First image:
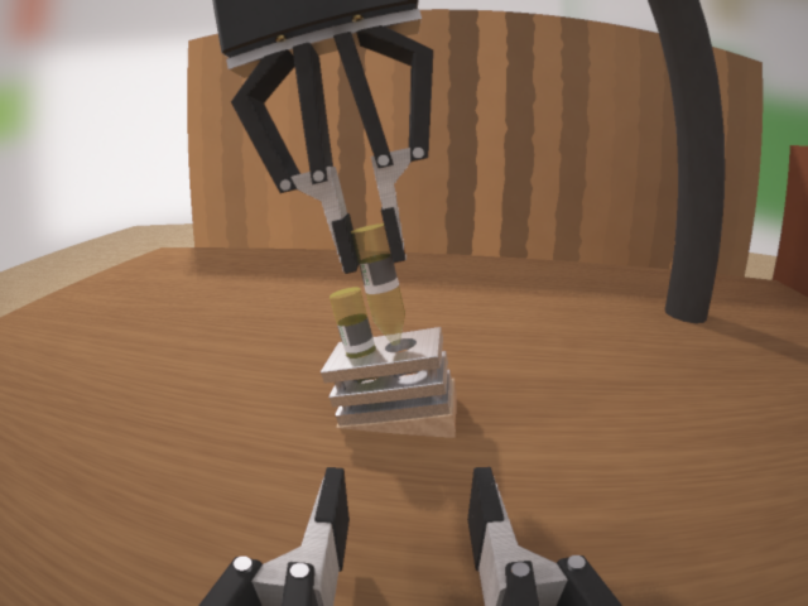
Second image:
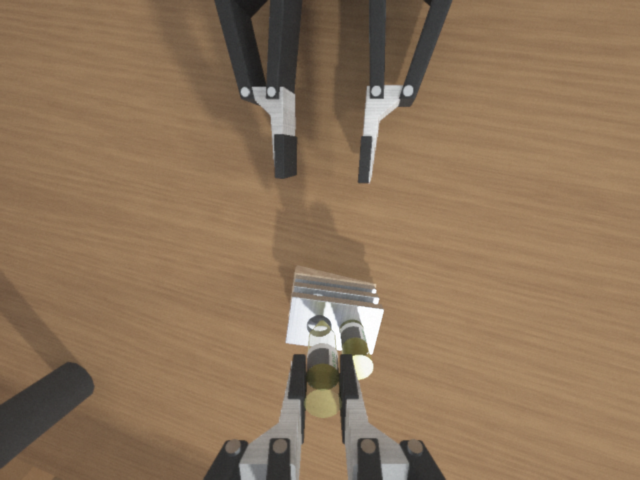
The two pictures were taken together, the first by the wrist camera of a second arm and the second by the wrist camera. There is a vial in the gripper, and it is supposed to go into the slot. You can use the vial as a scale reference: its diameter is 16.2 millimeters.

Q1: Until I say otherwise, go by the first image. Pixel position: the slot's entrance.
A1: (400, 345)
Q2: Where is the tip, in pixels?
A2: (395, 343)
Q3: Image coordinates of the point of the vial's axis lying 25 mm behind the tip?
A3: (384, 296)
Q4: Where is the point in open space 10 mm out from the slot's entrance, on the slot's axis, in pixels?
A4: (396, 327)
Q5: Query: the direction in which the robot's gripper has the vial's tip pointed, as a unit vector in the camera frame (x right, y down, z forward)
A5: [0.21, 0.93, 0.30]
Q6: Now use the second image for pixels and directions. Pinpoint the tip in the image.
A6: (322, 323)
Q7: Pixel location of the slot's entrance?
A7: (319, 326)
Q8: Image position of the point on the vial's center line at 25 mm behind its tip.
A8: (322, 349)
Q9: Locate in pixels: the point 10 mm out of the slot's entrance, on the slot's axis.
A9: (319, 335)
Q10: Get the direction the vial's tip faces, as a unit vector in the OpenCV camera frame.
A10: [0.00, -0.31, 0.95]
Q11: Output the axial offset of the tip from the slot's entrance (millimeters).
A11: 3.4 mm
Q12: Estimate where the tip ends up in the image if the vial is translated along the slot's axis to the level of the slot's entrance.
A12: (322, 319)
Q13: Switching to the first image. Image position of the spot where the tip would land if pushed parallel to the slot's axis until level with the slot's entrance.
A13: (397, 349)
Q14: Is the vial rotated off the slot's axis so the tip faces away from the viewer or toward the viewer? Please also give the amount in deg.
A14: 0°
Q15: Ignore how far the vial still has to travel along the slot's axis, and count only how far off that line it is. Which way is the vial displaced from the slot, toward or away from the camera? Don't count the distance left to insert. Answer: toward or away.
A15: toward
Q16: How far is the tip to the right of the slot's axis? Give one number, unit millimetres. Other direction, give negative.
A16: -2.1
